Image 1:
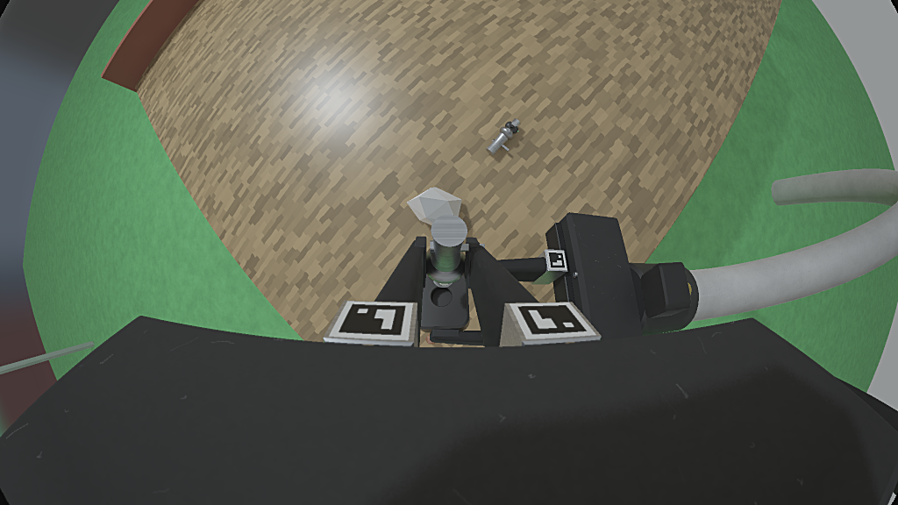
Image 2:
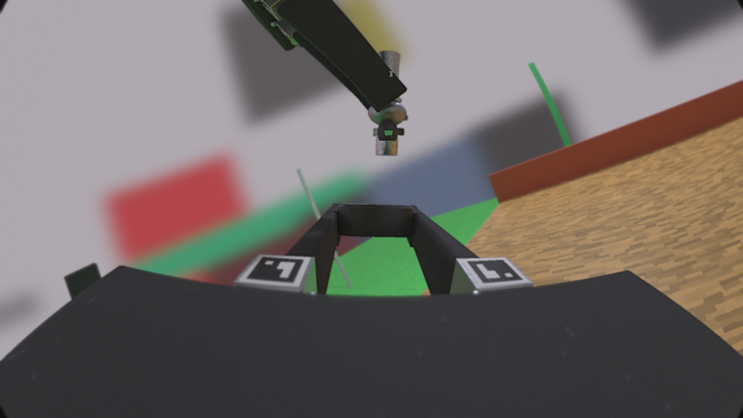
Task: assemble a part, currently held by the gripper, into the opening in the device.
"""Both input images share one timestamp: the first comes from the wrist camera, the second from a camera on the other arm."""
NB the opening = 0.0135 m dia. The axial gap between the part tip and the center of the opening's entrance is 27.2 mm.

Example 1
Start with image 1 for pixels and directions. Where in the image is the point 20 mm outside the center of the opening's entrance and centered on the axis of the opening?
(438, 287)
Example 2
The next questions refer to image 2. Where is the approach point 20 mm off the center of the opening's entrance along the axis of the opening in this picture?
(379, 168)
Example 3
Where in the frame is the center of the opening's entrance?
(378, 204)
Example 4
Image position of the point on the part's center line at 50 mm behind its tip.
(388, 70)
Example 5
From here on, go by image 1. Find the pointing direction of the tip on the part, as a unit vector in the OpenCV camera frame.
[-0.06, 0.39, 0.92]
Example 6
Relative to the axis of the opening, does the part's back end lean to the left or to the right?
right
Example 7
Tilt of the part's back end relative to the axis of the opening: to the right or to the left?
right
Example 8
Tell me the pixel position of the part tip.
(443, 277)
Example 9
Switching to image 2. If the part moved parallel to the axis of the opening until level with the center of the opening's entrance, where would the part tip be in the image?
(385, 204)
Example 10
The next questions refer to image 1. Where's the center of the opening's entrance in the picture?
(441, 296)
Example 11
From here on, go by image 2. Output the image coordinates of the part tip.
(386, 155)
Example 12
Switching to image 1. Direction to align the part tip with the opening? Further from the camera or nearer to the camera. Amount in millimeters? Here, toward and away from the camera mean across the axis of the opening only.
nearer, 2.2 mm
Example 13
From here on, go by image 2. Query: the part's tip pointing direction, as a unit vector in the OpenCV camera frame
[-0.02, 0.99, 0.16]
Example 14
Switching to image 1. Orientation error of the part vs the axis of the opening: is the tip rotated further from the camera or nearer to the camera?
further
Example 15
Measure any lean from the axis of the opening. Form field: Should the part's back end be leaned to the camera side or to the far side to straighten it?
The back end should be leaned 2° to the far side.
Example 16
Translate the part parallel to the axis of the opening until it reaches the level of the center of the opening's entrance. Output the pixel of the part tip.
(446, 291)
